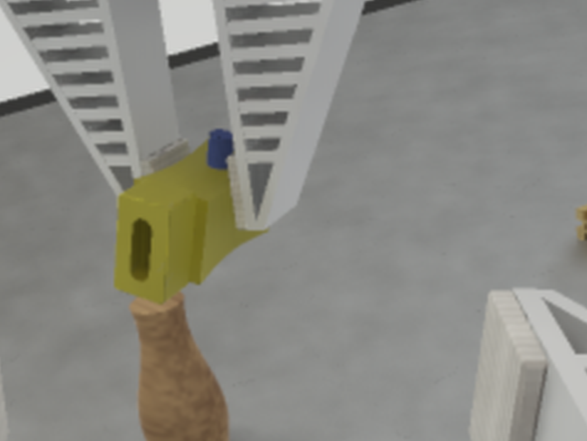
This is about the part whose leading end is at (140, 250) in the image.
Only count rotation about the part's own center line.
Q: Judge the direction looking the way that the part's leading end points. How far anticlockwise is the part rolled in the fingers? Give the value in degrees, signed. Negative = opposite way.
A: 16
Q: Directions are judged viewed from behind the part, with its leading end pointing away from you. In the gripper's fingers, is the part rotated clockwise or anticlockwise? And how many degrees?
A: Anticlockwise, 16 degrees
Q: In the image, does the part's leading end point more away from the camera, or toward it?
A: Toward
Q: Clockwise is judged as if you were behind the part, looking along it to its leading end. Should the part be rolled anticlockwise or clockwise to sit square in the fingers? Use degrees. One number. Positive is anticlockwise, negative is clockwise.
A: -16
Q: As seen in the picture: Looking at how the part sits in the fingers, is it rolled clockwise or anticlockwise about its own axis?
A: Clockwise
